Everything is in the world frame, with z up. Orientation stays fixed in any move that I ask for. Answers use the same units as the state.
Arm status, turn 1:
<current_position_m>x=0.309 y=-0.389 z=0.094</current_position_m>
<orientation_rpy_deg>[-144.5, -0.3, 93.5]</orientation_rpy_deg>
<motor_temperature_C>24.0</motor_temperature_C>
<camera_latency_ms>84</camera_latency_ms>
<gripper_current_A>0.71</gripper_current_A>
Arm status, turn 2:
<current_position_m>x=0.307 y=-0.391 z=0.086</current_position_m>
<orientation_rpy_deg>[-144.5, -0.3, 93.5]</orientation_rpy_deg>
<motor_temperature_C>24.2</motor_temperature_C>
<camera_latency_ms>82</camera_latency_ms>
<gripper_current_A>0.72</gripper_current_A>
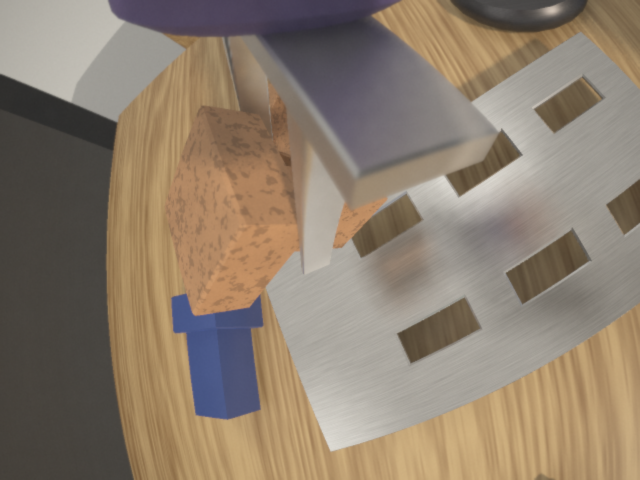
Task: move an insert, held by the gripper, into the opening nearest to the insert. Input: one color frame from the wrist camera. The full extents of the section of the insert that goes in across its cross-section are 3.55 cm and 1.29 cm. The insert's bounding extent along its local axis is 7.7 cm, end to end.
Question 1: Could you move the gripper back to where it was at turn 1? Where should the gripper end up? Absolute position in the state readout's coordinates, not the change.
x=0.309 y=-0.389 z=0.094
